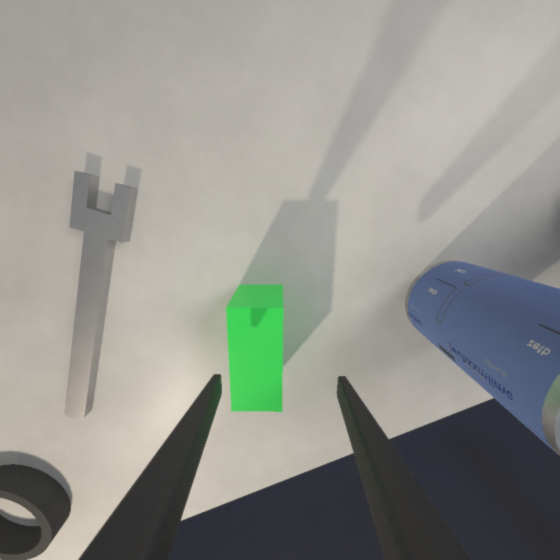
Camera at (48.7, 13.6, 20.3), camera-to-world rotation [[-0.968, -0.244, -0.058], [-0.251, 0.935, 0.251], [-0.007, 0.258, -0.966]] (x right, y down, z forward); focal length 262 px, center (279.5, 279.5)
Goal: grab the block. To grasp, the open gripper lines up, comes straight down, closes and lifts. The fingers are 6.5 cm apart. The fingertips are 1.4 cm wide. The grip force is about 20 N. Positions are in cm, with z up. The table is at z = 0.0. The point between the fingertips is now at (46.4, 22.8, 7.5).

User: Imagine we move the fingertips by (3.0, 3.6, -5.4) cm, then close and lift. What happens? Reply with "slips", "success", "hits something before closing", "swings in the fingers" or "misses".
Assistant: hits something before closing

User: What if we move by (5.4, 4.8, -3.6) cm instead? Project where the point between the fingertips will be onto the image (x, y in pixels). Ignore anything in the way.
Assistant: (192, 390)

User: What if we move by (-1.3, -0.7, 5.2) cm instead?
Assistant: (318, 466)

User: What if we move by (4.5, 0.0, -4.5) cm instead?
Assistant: (219, 330)

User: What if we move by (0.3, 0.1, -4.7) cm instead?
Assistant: (275, 343)

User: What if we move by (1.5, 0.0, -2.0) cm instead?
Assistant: (257, 358)

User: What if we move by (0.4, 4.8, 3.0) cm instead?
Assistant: (245, 500)

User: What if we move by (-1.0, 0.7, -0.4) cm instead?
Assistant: (292, 393)

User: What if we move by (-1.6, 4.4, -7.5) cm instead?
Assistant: (285, 374)
